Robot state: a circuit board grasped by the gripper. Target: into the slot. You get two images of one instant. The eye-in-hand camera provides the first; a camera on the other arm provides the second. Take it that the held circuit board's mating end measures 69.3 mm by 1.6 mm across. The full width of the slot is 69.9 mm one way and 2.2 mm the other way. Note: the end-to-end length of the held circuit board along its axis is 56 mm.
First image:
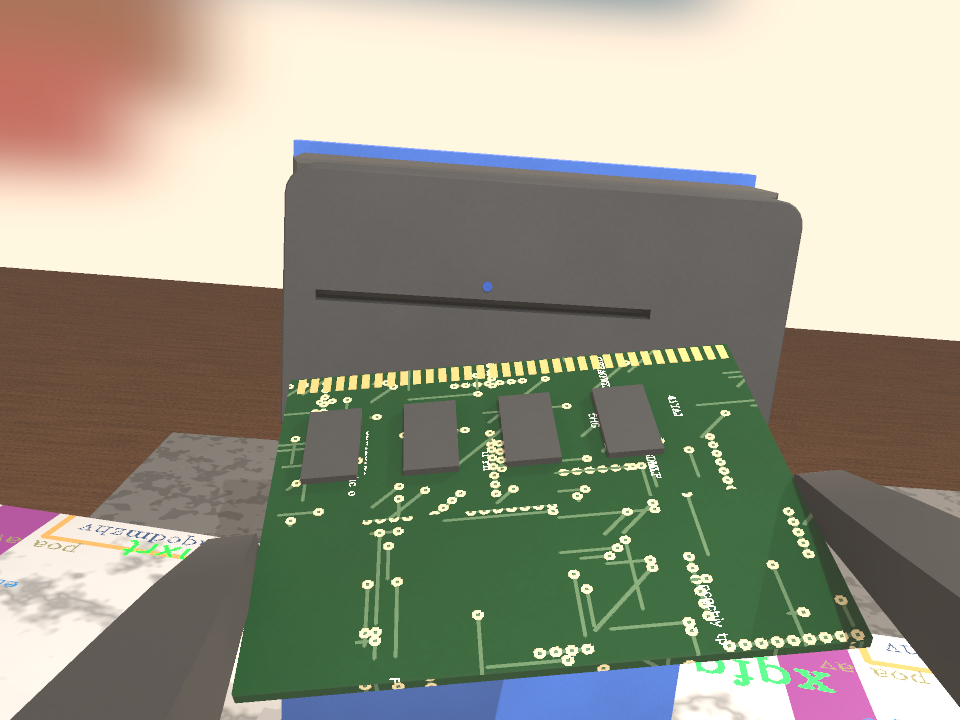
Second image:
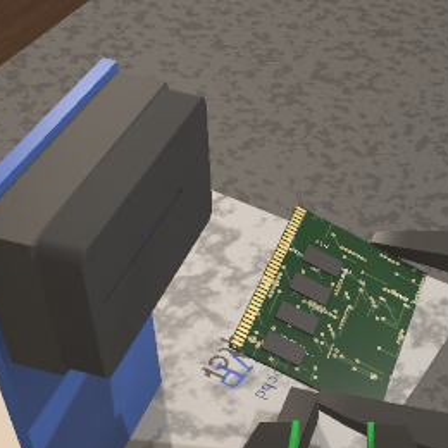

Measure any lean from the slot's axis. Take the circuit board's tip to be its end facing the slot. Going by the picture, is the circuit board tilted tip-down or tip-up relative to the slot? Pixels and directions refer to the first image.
tip-up
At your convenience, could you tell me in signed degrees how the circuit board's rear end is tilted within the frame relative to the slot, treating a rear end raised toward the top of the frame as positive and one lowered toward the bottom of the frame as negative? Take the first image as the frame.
-20°
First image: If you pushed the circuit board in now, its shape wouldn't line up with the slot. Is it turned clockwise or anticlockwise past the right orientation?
It's turned anticlockwise past it.
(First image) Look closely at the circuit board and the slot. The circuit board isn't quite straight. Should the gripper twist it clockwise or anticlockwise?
clockwise
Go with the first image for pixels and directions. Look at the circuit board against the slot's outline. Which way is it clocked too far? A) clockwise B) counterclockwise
B
